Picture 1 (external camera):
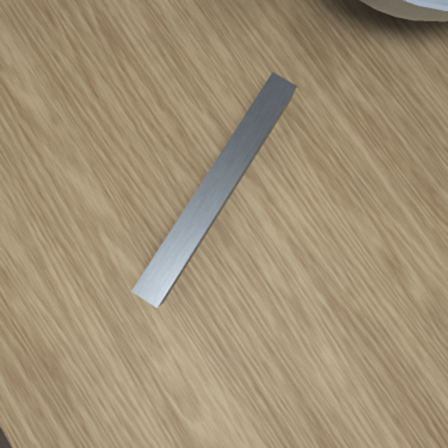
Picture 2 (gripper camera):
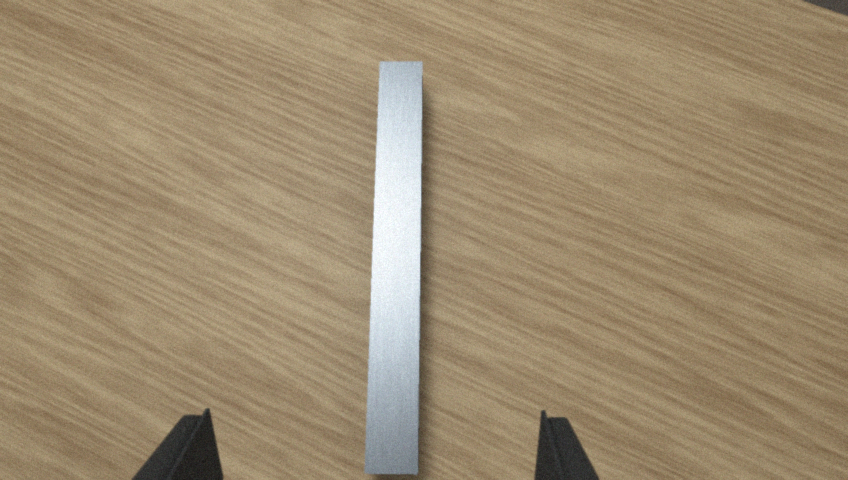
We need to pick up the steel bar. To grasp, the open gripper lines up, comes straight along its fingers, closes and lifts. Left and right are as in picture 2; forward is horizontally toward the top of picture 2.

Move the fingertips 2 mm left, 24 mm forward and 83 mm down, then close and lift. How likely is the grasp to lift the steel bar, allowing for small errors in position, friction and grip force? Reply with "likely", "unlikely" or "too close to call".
unlikely

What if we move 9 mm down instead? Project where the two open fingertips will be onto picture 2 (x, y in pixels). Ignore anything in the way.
(233, 442) and (529, 444)

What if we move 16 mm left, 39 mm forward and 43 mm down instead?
(232, 284) and (442, 284)
